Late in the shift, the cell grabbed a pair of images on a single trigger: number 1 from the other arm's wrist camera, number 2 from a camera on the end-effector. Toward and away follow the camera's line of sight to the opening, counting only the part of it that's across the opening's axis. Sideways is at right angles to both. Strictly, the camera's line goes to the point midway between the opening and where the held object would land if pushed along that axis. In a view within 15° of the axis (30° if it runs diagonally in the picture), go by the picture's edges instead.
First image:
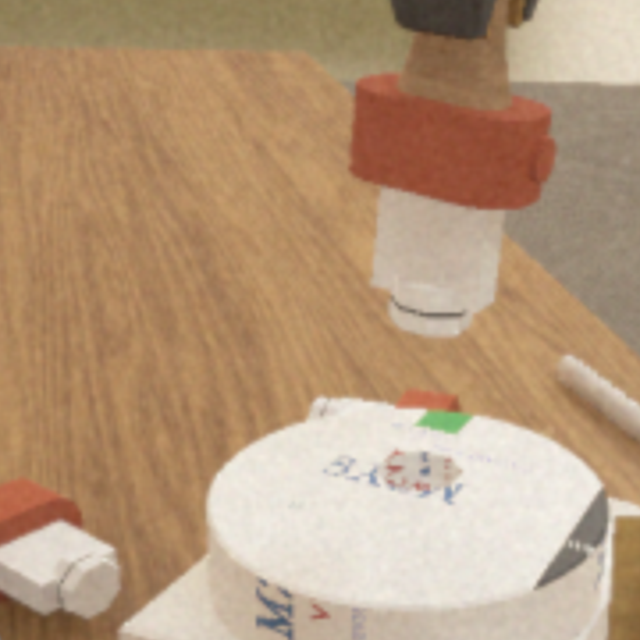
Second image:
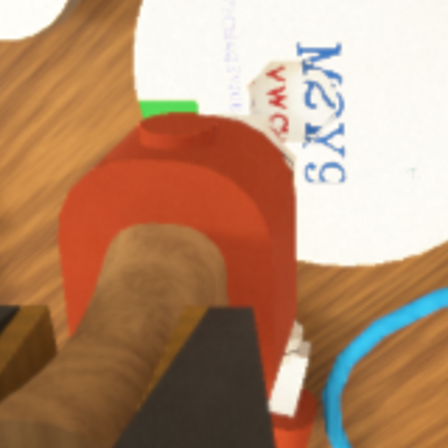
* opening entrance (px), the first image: (419, 470)
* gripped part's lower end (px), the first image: (429, 321)
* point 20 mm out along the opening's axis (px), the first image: (423, 376)
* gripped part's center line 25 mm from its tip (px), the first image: (444, 192)
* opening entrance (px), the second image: (292, 101)
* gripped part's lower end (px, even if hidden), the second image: (250, 169)
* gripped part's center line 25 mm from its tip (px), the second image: (209, 240)
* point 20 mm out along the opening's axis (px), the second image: (275, 143)
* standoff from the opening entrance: 30 mm
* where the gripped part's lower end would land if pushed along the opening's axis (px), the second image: (279, 102)
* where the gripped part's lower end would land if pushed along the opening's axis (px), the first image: (423, 465)
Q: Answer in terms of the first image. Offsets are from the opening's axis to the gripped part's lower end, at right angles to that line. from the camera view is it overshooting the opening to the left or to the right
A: to the right
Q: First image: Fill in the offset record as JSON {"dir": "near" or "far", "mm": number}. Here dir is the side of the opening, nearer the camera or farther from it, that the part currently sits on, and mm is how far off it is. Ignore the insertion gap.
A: {"dir": "far", "mm": 2}
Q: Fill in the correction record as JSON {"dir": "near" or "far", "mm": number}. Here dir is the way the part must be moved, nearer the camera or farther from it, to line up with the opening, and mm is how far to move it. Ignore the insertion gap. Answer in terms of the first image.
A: {"dir": "near", "mm": 2}
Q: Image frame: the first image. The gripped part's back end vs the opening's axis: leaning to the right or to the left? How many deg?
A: 3° right
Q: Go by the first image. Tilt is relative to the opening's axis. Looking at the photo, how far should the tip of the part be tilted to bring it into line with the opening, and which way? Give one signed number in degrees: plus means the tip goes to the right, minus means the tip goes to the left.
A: 3°
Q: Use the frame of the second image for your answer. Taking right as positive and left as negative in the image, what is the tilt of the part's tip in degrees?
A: 3°
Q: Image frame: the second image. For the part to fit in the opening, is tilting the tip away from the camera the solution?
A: No
